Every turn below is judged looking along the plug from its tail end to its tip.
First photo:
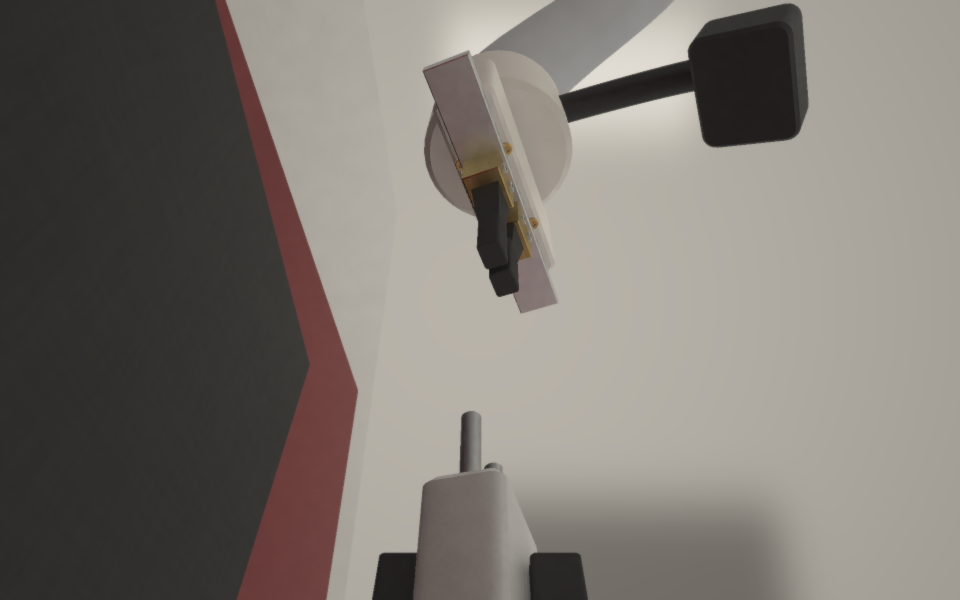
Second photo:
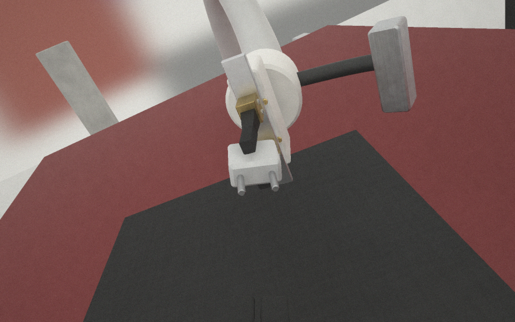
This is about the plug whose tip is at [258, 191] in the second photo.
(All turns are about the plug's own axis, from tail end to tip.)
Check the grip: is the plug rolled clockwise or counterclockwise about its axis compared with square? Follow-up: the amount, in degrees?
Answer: Counterclockwise, 15°
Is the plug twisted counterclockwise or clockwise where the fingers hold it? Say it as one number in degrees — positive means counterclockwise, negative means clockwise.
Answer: 15
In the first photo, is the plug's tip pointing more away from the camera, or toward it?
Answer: Away
